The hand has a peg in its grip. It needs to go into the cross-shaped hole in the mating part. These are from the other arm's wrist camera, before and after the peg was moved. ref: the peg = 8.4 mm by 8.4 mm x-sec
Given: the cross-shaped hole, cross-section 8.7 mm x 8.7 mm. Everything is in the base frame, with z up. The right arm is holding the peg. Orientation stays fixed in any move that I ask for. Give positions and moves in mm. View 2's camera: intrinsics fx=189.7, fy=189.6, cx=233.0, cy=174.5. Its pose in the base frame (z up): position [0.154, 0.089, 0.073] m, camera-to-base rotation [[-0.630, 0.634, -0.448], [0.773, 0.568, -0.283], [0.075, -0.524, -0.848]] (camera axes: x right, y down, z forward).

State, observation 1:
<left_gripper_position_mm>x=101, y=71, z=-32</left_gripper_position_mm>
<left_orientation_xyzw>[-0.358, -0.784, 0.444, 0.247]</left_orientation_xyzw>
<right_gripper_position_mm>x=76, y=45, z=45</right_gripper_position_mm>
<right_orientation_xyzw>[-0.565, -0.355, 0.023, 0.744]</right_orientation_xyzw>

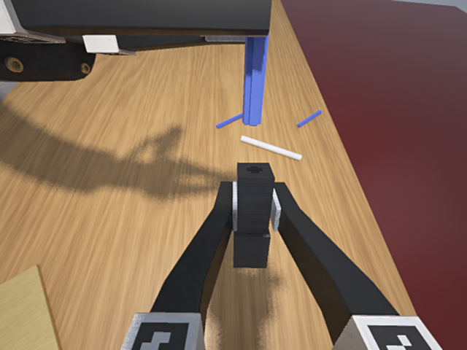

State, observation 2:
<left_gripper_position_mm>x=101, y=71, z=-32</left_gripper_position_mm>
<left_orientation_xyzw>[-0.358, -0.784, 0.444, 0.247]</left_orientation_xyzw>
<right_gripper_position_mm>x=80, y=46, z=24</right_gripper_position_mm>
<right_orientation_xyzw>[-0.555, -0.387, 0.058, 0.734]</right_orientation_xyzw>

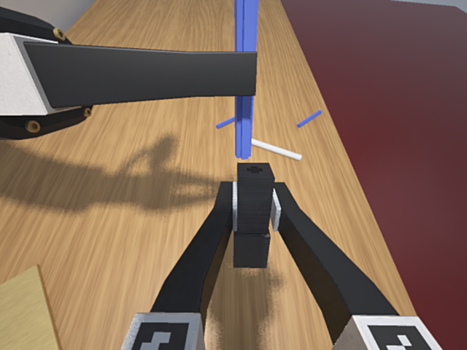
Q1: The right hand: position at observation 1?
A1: x=76, y=45, z=45
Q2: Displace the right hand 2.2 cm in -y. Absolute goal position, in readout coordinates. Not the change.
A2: x=80, y=24, z=24
